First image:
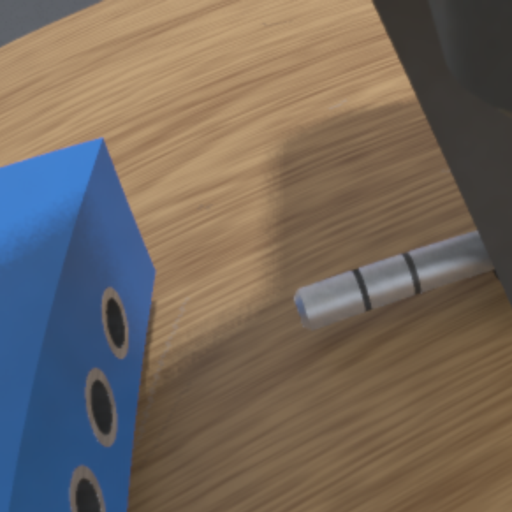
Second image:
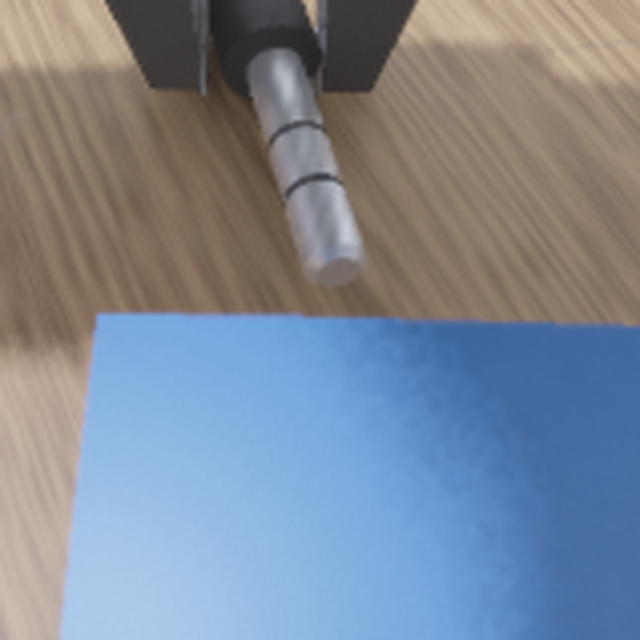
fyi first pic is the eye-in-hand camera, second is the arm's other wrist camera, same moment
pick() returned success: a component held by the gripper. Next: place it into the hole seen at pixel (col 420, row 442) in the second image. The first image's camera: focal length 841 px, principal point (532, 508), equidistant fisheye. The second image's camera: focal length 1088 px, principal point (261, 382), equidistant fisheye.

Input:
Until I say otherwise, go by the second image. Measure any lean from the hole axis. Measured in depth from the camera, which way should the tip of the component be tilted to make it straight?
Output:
Toward the camera

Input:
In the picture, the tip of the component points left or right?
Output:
right

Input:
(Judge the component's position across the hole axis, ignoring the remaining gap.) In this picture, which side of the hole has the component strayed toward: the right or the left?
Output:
It has strayed toward the left.

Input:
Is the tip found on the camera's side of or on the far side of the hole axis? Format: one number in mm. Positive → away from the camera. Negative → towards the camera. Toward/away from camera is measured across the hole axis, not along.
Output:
9
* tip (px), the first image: (298, 312)
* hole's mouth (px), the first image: (115, 323)
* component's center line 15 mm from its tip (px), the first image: (397, 278)
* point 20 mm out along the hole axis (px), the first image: (256, 292)
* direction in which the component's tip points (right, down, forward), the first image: [-0.91, 0.36, -0.20]
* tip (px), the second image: (338, 272)
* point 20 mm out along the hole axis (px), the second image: (406, 238)
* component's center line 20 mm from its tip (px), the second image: (292, 125)
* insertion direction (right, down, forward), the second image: [-0.02, 0.84, -0.54]
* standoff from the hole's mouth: 24 mm
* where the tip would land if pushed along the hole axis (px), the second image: (342, 497)
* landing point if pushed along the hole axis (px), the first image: (142, 343)

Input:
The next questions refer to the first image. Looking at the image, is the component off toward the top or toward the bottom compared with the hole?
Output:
It's off toward the bottom of the image.

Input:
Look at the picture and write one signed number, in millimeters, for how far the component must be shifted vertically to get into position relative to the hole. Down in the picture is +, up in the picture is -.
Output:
-4 mm
